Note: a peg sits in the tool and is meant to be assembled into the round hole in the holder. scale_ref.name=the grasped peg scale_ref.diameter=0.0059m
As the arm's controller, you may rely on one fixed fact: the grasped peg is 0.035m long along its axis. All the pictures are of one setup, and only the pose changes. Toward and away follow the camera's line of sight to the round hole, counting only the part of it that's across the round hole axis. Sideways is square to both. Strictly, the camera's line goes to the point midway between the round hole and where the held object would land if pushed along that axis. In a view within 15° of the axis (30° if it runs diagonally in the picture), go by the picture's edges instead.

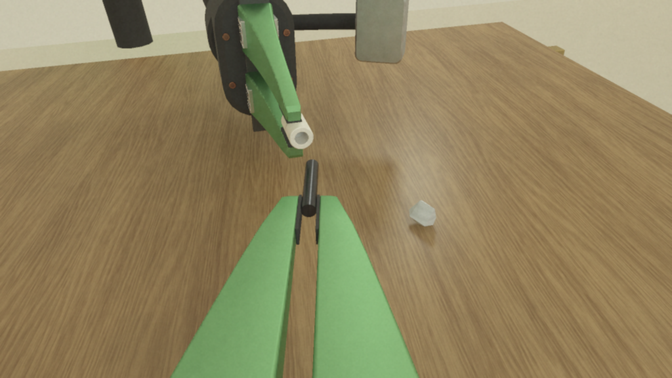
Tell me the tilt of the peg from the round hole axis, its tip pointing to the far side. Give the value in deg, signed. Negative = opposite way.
6.4
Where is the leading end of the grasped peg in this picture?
[312, 165]

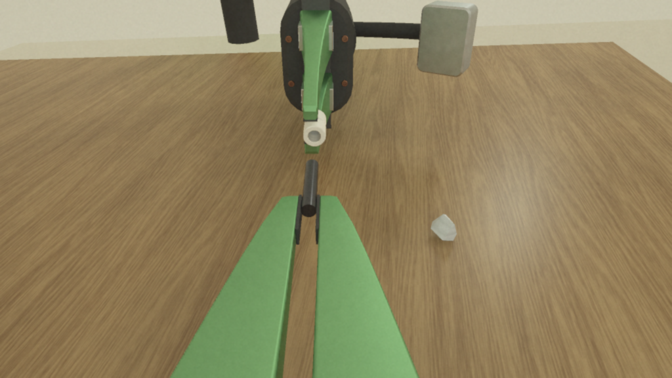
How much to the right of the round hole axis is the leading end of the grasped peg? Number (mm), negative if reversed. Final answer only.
0.0
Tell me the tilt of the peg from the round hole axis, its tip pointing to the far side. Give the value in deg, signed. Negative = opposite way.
0.0
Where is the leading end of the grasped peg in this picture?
[312, 165]
